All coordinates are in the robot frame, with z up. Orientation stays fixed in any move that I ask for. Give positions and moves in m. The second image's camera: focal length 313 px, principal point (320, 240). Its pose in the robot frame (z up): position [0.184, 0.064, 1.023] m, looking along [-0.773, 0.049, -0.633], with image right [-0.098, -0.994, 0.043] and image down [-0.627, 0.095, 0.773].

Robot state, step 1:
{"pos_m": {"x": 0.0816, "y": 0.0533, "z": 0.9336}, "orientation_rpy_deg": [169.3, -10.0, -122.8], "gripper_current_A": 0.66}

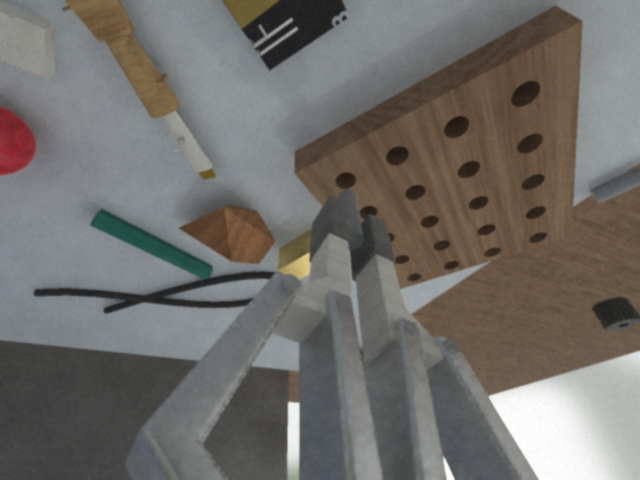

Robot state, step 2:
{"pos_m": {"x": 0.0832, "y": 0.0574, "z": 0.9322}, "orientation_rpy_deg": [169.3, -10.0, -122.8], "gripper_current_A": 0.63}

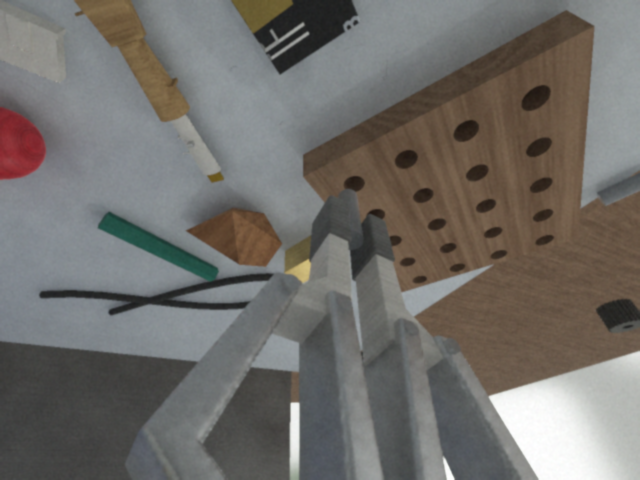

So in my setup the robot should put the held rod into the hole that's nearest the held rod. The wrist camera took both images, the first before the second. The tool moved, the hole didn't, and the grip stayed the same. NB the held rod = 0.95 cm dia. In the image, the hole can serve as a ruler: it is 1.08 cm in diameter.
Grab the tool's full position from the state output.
{"x": 0.0832, "y": 0.0574, "z": 0.9322}
